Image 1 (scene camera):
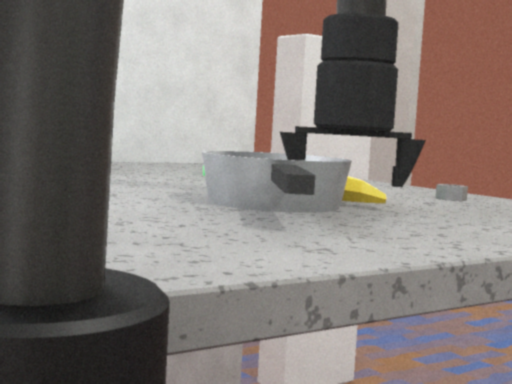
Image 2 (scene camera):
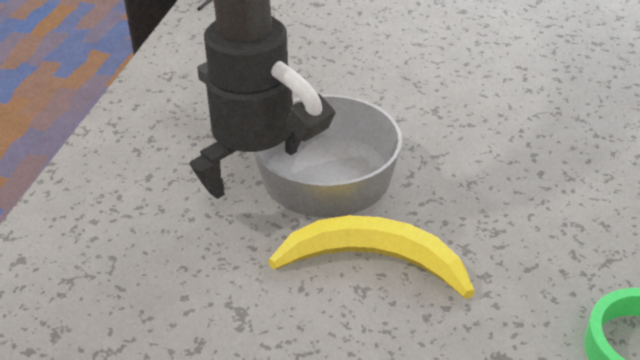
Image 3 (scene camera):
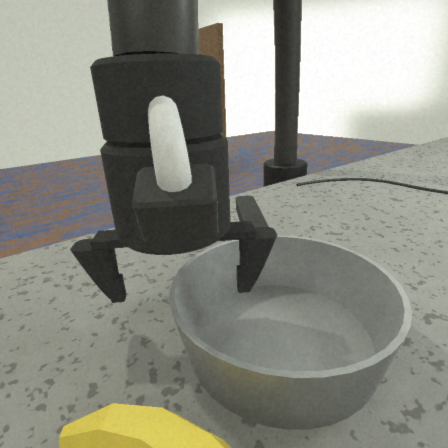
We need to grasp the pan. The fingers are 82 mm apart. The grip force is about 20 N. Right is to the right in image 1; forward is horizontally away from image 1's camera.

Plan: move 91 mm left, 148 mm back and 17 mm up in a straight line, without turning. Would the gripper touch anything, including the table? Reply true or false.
true
